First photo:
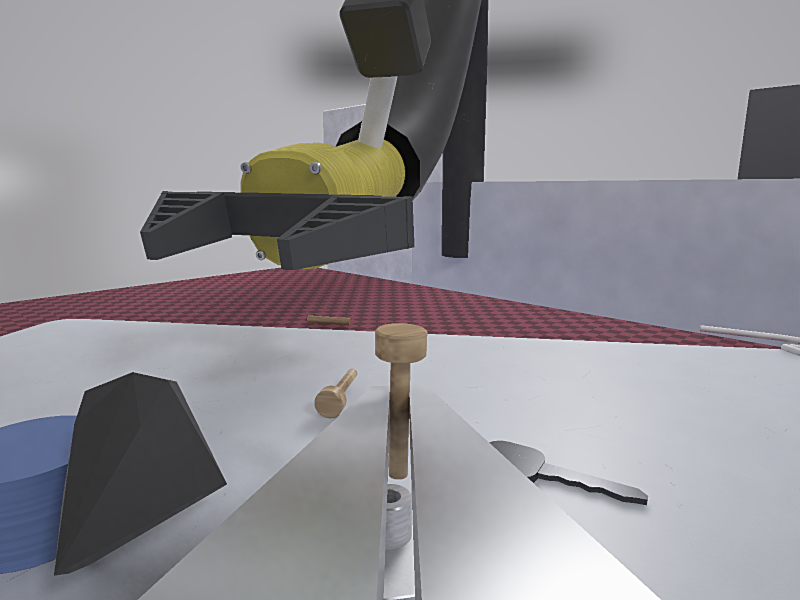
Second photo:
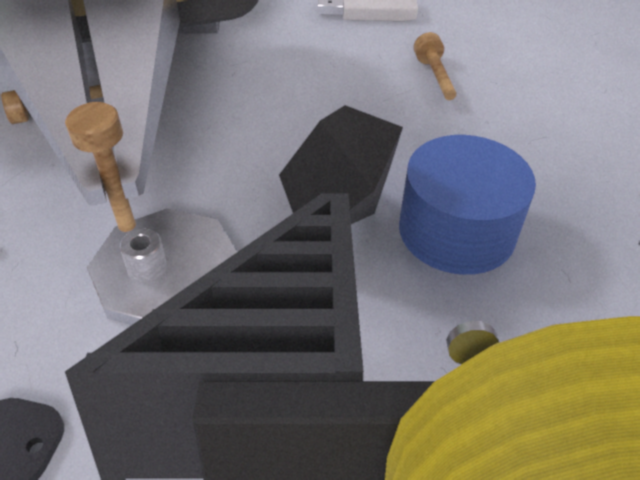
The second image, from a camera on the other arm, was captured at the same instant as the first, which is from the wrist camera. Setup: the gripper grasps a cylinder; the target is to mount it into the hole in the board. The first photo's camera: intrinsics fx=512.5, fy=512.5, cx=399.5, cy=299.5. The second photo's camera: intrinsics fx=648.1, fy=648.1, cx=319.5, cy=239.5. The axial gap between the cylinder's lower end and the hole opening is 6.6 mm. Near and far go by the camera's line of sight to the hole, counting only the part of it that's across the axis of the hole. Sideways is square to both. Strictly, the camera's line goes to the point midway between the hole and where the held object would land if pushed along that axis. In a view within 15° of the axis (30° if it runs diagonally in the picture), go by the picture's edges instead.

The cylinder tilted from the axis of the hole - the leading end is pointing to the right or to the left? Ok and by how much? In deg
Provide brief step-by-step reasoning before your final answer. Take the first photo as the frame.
Leading end at [398, 474]
30 mm back along its center line: [400, 359]
If it were straight, that would be at [398, 359]
The difference has a component of 2.6 px to the right
At about 4.25 px/mm, that's 2.6 / 4.25 = 0.6 mm
Its top leans asin(0.6 / 30) = 1° that way, so its leading end points to the left
Answer: left, 1°
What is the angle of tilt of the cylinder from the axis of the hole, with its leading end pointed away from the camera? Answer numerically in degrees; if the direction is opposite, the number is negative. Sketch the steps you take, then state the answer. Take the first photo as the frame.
Leading end at [398, 474]
30 mm back along its center line: [400, 359]
If it were straight, that would be at [398, 359]
The difference has a component of 0.1 px nearer to the camera
At about 1.39 px/mm, that's 0.1 / 1.39 = 0.1 mm
Its top leans asin(0.1 / 30) = 0° that way
Answer: 0
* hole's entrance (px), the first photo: [389, 495]
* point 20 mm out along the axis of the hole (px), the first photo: [389, 422]
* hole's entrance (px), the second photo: [140, 242]
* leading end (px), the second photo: [127, 225]
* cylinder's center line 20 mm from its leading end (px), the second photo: [109, 171]
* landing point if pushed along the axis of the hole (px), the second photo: [131, 241]
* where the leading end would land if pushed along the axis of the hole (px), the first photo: [398, 498]
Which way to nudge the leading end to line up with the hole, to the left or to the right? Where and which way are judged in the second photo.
right
